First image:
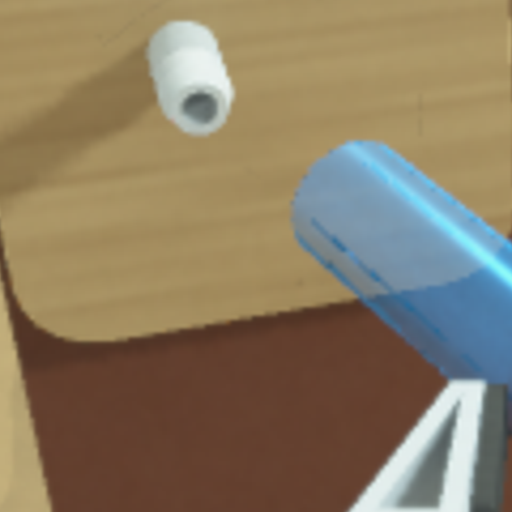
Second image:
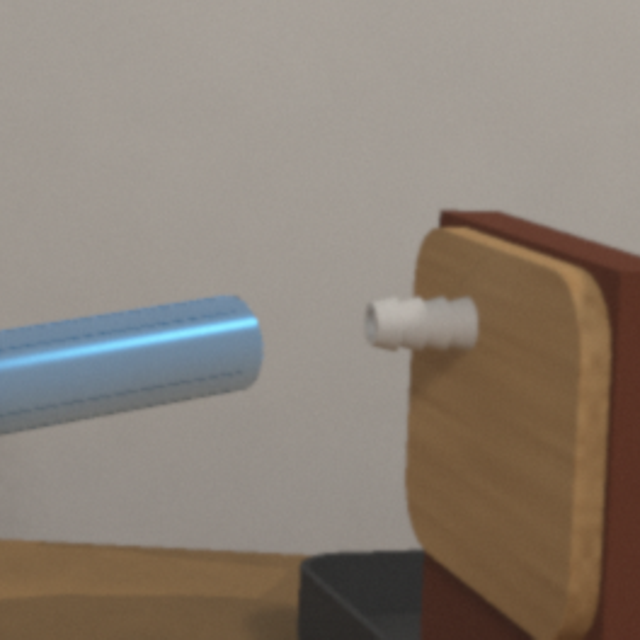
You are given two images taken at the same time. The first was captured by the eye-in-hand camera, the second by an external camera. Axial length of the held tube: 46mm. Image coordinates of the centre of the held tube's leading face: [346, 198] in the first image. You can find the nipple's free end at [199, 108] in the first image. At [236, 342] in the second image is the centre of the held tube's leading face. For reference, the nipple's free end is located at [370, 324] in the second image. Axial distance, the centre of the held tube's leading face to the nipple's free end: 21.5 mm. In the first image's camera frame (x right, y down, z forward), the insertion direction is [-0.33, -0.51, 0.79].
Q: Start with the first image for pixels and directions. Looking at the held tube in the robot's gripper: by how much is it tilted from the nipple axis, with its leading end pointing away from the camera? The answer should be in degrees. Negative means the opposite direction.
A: -9
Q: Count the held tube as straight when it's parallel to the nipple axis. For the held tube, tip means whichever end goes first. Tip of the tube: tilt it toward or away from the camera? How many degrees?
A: Away, 9°
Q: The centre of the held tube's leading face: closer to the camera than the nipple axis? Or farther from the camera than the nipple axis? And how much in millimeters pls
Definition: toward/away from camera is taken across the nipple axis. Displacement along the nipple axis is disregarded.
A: 2.6 mm farther
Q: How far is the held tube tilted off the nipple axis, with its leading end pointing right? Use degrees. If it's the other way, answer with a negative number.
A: -19
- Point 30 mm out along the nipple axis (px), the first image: [245, 258]
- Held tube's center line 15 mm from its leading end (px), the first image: [440, 277]
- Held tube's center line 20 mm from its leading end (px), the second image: [102, 365]
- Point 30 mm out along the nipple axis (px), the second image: [153, 324]
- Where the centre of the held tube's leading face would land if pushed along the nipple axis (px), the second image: [396, 341]
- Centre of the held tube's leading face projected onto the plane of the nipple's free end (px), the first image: [304, 99]
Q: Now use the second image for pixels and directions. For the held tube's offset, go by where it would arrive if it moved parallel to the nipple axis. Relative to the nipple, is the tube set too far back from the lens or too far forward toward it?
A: Too far forward toward the lens, 10.2 mm.
